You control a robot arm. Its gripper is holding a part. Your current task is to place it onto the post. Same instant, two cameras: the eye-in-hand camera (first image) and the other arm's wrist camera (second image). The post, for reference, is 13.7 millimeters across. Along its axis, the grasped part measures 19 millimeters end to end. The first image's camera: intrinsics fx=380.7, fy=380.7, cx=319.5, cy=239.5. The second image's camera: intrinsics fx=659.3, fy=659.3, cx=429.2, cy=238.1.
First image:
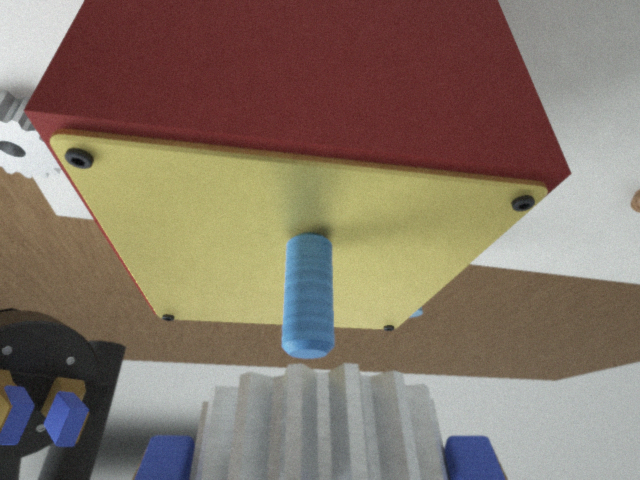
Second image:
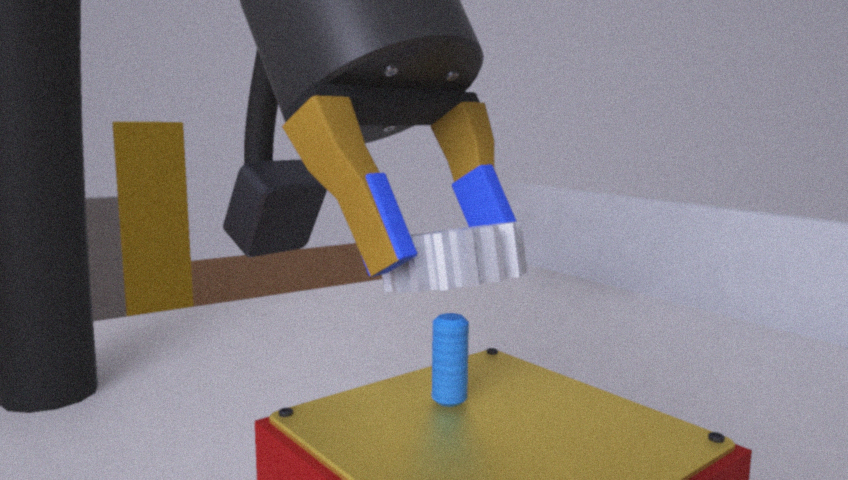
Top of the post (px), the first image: [308, 354]
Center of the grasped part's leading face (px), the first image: [318, 409]
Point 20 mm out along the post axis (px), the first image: [306, 441]
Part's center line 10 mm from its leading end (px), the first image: [319, 456]
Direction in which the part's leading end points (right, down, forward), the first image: [-0.02, -0.75, 0.66]
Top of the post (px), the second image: [450, 316]
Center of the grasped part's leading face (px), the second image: [455, 280]
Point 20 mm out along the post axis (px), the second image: [451, 264]
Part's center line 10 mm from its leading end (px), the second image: [452, 254]
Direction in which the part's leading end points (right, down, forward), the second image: [0.13, 0.99, 0.03]
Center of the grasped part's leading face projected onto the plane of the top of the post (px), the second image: [454, 315]
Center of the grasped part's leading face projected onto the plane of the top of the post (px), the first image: [318, 353]

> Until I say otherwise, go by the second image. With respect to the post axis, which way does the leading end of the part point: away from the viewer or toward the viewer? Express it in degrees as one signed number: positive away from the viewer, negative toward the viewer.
-8

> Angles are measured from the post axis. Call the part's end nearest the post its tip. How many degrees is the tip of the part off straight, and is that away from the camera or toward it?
8°, toward the camera

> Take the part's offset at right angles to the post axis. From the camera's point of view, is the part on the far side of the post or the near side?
The far side

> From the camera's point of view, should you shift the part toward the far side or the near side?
The near side

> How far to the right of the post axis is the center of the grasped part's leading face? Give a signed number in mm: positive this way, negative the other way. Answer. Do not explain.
+2

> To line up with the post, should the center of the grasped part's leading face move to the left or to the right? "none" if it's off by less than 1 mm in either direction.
Left

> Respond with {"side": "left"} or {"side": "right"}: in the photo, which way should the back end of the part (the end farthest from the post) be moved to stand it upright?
{"side": "right"}
